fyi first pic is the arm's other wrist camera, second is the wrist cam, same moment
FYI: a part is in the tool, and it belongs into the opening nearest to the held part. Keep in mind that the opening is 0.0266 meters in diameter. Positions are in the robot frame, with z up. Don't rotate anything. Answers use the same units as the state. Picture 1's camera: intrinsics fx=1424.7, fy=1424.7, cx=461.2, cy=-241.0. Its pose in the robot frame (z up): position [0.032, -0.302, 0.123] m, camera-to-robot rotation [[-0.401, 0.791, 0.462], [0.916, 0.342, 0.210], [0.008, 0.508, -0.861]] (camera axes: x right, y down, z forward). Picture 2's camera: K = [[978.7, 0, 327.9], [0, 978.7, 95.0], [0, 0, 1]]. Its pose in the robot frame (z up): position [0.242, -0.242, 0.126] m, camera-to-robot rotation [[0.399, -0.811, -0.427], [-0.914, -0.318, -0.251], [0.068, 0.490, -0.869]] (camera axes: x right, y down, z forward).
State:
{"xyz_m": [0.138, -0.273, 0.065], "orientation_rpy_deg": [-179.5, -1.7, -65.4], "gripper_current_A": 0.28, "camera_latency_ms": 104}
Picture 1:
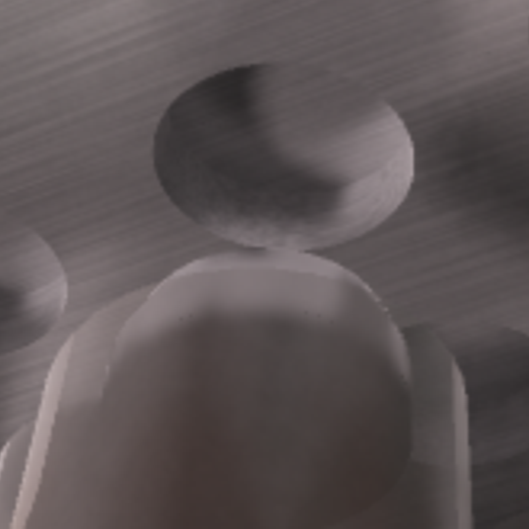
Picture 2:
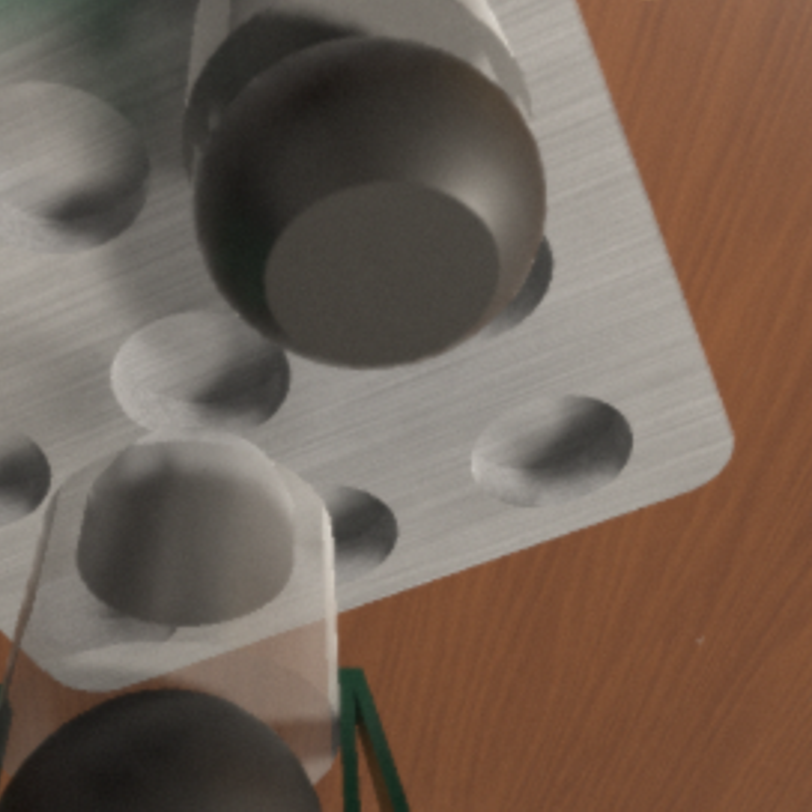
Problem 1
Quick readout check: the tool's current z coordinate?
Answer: 0.065
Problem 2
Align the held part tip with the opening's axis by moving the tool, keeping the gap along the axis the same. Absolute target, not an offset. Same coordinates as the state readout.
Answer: [0.137, -0.274, 0.065]
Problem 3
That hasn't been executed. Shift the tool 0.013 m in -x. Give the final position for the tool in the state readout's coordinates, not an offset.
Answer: [0.125, -0.273, 0.065]
